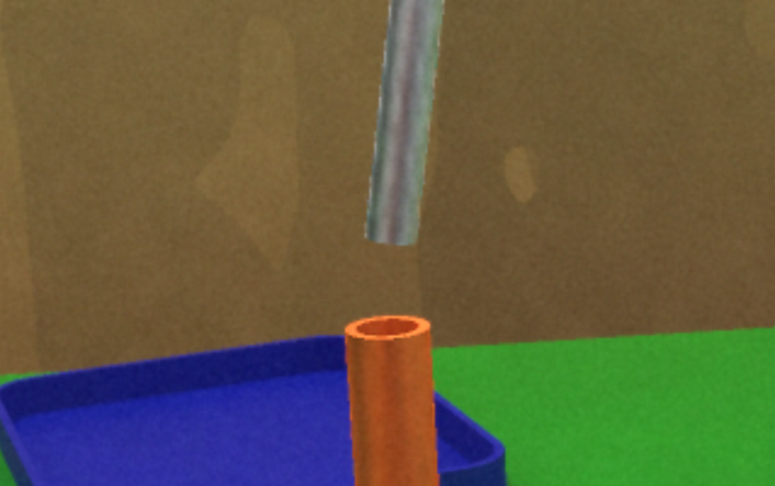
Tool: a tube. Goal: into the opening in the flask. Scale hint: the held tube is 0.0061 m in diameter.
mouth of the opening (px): (387, 327)
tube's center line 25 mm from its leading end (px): (414, 22)
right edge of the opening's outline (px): (419, 325)
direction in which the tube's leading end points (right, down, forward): [-0.10, 0.96, 0.26]
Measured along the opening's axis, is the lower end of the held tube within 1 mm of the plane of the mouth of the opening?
no
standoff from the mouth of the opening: 12 mm
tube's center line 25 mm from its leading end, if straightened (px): (378, 22)
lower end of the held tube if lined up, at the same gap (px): (381, 231)
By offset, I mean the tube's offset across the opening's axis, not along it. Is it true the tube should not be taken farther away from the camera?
No
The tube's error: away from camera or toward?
Toward the camera.
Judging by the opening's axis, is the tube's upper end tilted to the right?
yes
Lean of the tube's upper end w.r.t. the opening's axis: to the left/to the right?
right
